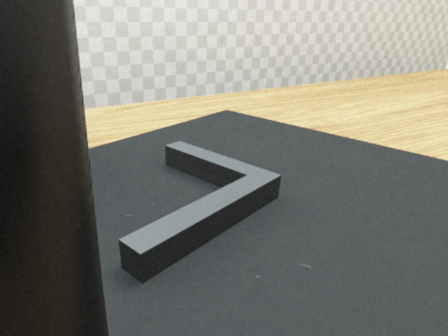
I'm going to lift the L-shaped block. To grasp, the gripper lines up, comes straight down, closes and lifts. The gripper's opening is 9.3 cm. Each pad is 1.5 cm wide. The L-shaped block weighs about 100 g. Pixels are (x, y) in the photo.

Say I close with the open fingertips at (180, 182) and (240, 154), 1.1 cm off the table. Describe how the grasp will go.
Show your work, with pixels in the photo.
Way in: clear.
The fingers overlap it by 1.1 cm from their tips.
Width at the pads: 2.0 cm
Once gripped, the pads press on it head-on.
Weight: about 100 g
Center of mass: (211, 192), 5.1 cm horizontally from the middle of where it's gripped
The pads can hold that.
Answer: It's held firmly, and lifts cleanly.
